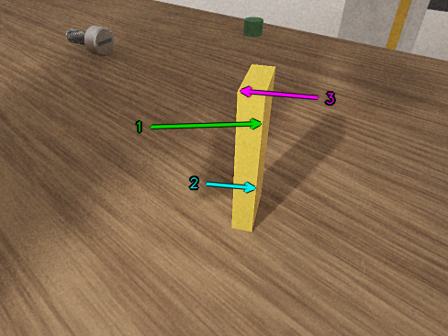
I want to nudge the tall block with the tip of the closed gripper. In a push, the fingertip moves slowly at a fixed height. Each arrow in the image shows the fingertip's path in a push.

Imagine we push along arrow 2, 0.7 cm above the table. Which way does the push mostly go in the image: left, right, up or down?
right

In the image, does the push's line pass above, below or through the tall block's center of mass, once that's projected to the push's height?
Above it

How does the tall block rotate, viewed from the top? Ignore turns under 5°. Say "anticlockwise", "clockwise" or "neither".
clockwise
